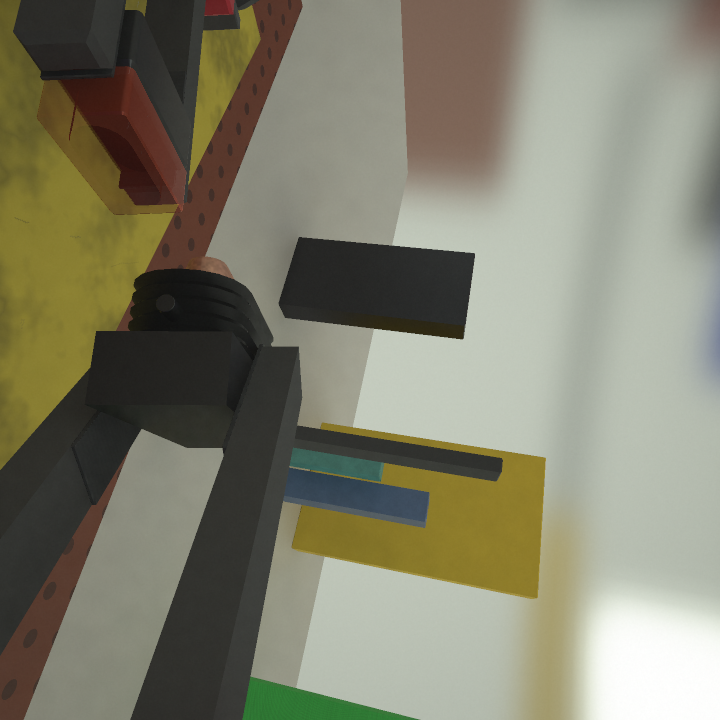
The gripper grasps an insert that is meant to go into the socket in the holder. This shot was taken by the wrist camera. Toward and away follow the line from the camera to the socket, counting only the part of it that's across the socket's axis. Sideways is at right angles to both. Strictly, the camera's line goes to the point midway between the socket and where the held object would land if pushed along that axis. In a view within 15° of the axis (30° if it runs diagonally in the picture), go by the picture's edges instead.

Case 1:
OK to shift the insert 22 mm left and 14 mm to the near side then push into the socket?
No. Swing the insert's rear end 3° to the near side, pivoting on its tip. Then make that move, and guide it straight in.
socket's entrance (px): [118, 171]
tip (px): [216, 278]
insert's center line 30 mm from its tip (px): [204, 401]
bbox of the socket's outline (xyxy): [69, 125, 160, 207]
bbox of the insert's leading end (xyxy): [189, 256, 240, 296]
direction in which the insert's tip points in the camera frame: [0.01, -0.96, 0.28]
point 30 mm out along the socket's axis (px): [99, 301]
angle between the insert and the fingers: 43°
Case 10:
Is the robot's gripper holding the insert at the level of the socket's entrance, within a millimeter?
no
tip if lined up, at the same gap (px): [110, 228]
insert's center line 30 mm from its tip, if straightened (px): [207, 400]
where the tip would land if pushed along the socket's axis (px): [219, 227]
